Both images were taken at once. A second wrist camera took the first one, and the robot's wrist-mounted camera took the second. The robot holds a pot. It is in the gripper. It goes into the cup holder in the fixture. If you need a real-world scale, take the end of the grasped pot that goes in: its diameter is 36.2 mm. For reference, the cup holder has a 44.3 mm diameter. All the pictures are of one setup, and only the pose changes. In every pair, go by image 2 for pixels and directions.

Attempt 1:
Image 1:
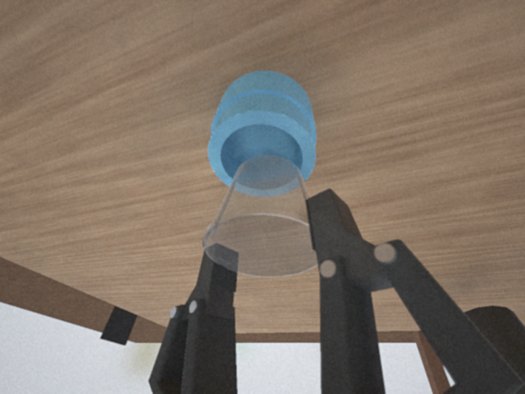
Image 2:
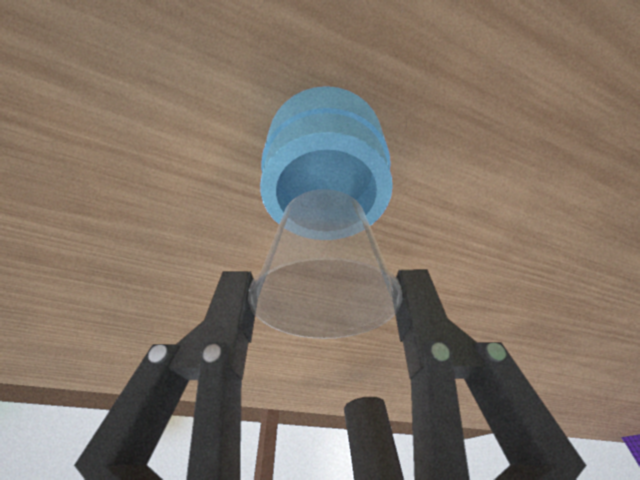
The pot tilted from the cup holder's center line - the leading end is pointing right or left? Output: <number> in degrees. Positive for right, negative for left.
0.0
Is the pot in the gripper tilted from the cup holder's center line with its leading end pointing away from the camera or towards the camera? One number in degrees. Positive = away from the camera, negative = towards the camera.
0.0
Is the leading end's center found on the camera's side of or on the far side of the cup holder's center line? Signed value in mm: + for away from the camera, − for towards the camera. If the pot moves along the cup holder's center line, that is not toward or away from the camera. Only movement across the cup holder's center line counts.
8
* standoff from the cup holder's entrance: 9 mm

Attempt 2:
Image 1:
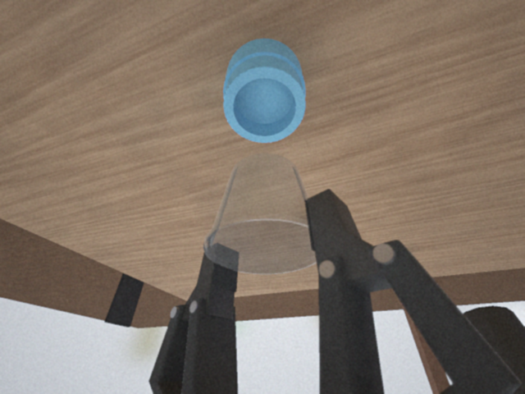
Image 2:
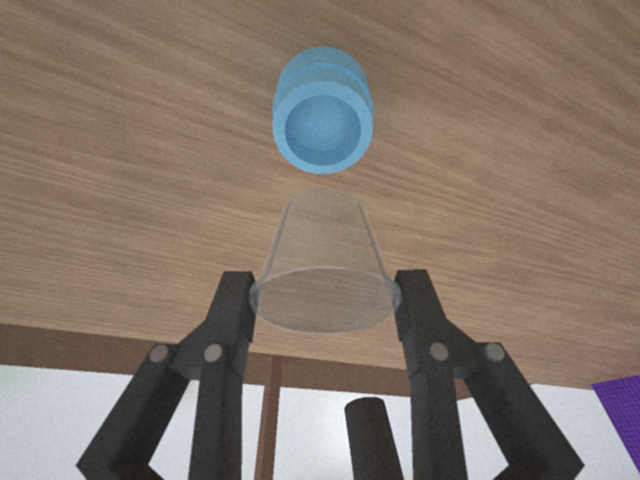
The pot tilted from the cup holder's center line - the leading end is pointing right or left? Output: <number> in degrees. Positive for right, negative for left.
0.0
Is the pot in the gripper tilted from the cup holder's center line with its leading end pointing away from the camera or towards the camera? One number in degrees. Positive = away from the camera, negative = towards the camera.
0.0
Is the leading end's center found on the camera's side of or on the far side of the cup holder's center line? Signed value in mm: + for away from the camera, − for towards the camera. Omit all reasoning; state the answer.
0
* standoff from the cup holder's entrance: 67 mm

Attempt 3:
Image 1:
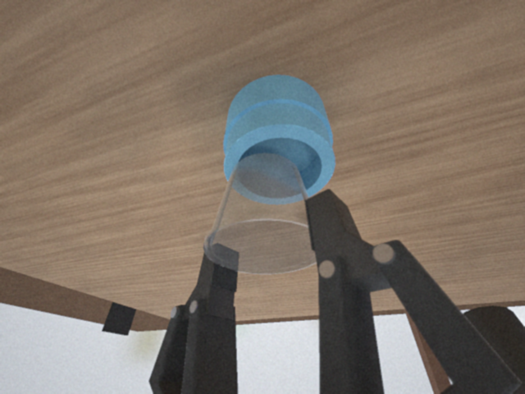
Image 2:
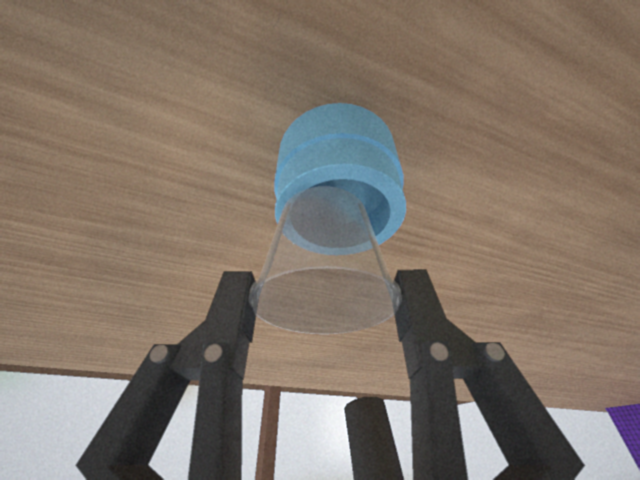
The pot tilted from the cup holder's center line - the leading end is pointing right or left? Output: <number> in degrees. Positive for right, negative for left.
0.0
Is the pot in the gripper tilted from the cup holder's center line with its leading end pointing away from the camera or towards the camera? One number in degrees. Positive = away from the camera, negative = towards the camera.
0.0
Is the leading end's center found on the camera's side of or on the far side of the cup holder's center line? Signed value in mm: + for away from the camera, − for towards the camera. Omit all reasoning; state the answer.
-3
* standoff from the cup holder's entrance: 3 mm

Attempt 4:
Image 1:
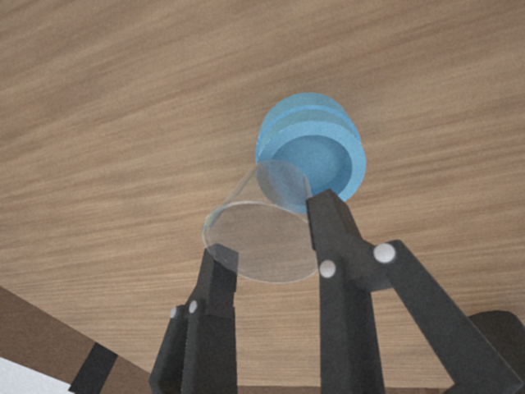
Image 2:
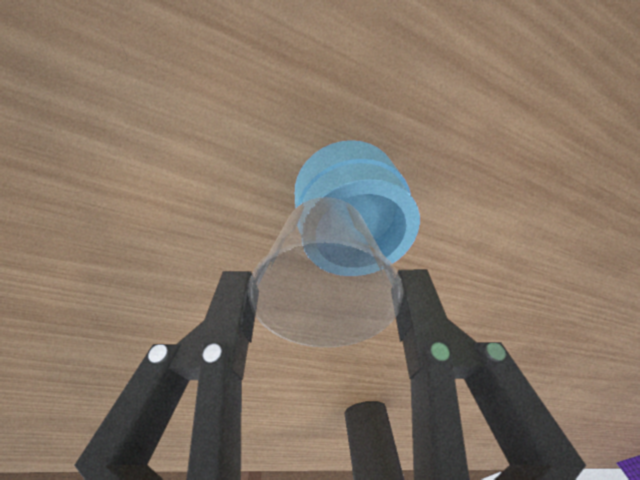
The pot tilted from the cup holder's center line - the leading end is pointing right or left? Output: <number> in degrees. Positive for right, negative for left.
5.6
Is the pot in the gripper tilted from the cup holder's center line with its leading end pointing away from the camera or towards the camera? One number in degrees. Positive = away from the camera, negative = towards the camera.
4.5
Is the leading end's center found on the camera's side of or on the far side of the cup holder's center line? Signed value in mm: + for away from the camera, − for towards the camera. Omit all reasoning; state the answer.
-10
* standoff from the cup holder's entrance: 4 mm
